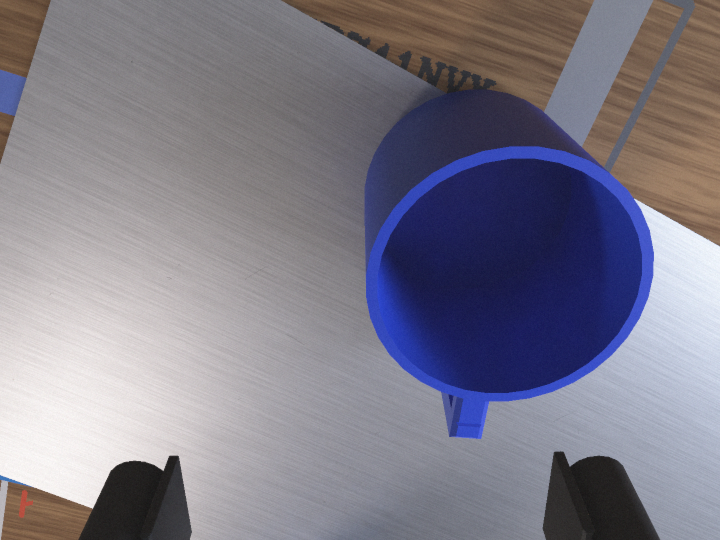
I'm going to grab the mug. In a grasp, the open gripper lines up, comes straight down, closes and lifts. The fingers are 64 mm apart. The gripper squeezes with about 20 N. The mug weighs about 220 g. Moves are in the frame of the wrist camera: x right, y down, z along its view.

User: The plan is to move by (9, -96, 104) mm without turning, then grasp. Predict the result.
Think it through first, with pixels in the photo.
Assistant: Open fingertips: (295, 101) and (488, 98)
Their height above the table: 36 mm
Way in: a finger hits the mug at (514, 148).
Answer: A finger hits the mug on the way in.

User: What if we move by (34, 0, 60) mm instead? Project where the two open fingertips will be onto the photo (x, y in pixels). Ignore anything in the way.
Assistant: (370, 418) and (610, 415)
